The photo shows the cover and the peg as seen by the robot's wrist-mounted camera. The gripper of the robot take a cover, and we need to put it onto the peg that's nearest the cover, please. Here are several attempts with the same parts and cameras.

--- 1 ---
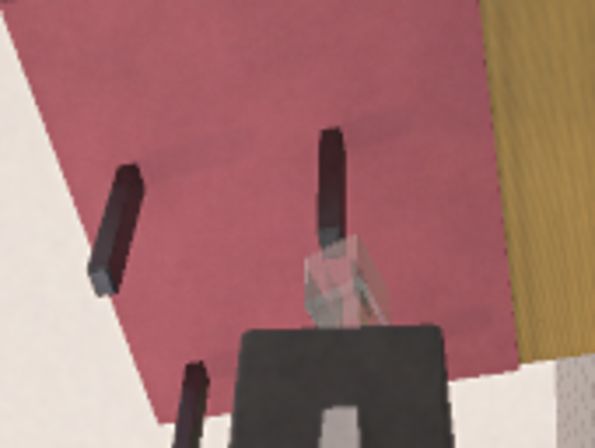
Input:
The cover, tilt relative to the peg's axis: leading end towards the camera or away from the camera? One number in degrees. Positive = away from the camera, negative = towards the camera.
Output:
6
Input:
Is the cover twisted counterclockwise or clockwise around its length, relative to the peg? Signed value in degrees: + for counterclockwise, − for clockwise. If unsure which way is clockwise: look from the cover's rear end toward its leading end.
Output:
17
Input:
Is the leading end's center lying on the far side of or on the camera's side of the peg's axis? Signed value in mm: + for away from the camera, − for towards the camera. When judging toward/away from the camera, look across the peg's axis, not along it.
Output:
-0.4
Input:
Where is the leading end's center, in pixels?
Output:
(346, 275)
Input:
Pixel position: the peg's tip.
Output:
(331, 245)
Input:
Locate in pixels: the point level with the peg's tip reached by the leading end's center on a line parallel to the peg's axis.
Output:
(346, 243)
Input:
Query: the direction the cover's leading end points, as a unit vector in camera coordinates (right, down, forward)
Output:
[-0.03, -0.58, 0.82]

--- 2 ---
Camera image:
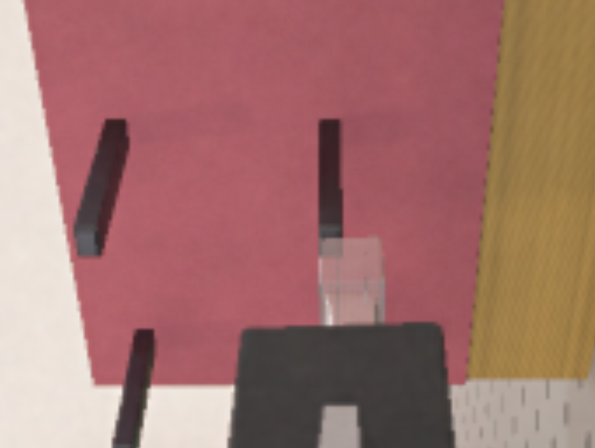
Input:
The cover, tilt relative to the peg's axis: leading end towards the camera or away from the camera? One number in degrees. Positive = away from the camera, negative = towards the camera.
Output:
7
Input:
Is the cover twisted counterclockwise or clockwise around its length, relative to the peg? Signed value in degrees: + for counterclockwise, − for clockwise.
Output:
2
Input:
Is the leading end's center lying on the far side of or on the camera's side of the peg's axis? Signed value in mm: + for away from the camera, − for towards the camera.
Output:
-0.1
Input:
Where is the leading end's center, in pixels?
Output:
(351, 270)
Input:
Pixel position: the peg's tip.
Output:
(330, 243)
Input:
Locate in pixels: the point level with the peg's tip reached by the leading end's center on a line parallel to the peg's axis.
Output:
(350, 243)
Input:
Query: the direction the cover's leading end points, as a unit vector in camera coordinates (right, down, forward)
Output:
[-0.01, -0.59, 0.81]
